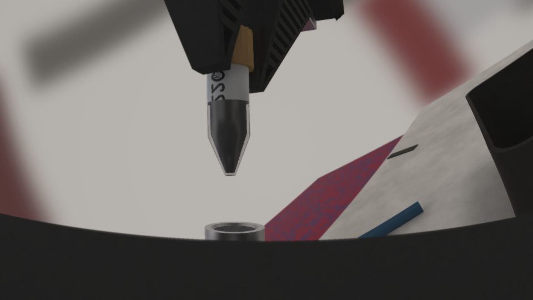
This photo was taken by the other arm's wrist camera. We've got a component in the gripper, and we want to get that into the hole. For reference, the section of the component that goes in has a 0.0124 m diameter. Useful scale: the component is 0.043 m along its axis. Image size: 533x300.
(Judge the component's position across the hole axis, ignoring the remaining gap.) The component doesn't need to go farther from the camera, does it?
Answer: Yes, it does.
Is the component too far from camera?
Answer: No
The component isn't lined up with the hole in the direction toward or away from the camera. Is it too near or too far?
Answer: Too near
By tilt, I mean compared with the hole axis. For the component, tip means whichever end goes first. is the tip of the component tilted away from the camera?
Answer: yes
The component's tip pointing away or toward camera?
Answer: away
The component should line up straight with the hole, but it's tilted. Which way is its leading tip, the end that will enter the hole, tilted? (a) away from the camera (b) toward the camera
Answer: a
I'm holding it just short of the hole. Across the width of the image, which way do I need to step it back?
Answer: To the right.
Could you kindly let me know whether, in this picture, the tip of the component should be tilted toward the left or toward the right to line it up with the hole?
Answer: The tip should be tilted toward the left.
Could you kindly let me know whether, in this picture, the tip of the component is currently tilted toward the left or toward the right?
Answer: The tip is tilted toward the right.
